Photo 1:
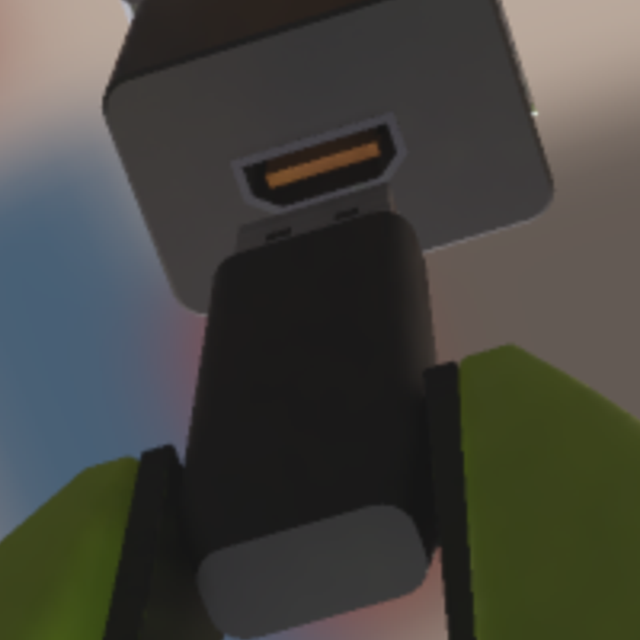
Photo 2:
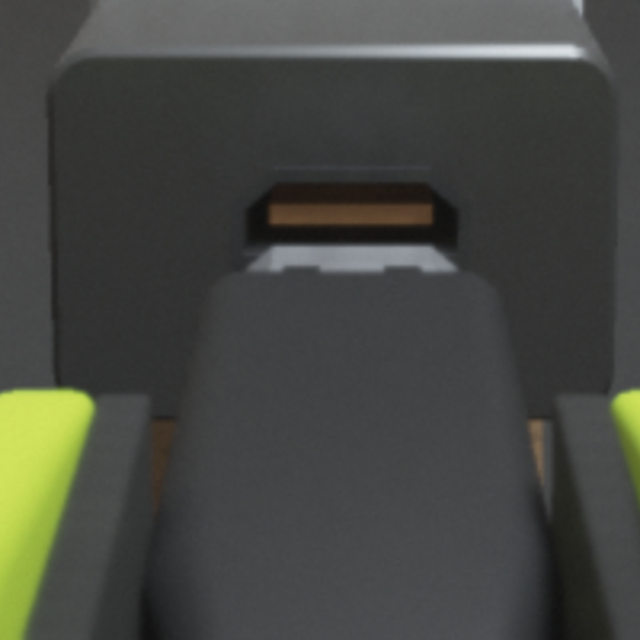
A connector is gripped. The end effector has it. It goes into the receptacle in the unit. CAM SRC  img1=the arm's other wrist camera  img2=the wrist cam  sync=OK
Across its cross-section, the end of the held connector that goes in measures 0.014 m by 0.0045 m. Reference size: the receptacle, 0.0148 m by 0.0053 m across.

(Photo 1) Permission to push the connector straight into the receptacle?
Yes. It's lined up and straight, so push it straight in.
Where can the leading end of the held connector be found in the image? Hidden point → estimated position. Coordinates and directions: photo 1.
(321, 224)
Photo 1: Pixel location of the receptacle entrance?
(322, 168)
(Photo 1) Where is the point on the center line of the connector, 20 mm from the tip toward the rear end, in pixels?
(318, 343)
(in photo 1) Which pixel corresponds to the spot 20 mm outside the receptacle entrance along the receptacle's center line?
(320, 270)
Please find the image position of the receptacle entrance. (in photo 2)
(351, 218)
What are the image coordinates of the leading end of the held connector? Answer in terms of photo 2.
(352, 279)
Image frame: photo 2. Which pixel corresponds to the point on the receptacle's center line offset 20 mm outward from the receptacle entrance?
(351, 330)
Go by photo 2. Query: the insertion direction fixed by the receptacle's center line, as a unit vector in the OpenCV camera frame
[0.00, -0.14, 0.99]
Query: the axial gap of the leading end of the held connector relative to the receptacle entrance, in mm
12 mm
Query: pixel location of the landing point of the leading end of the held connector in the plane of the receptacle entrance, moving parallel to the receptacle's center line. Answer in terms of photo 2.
(352, 219)
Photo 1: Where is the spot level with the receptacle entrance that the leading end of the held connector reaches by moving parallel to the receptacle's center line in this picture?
(322, 168)
